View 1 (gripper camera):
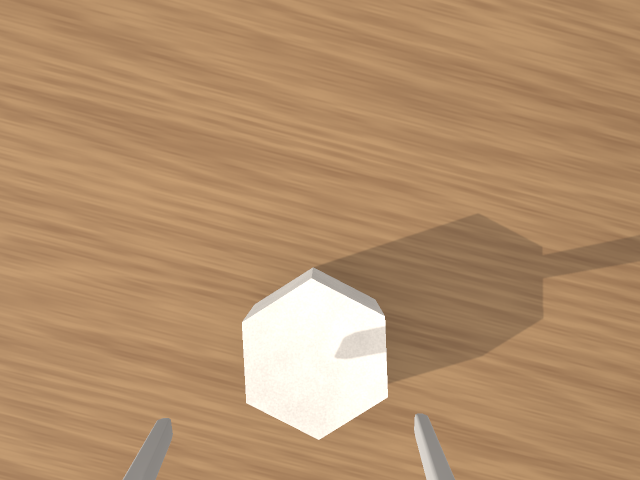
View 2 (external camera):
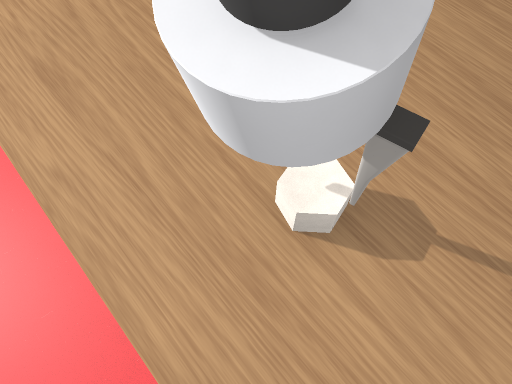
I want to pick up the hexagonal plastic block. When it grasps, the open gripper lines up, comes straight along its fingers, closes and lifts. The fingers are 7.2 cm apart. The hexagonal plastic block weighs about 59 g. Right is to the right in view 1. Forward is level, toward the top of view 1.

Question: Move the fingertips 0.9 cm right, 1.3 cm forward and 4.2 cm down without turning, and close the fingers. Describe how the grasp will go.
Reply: It's held firmly, and lifts cleanly.

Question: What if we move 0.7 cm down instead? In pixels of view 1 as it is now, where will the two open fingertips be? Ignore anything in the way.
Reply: (179, 416) and (409, 412)

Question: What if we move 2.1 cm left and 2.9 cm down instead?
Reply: (137, 390) and (339, 386)
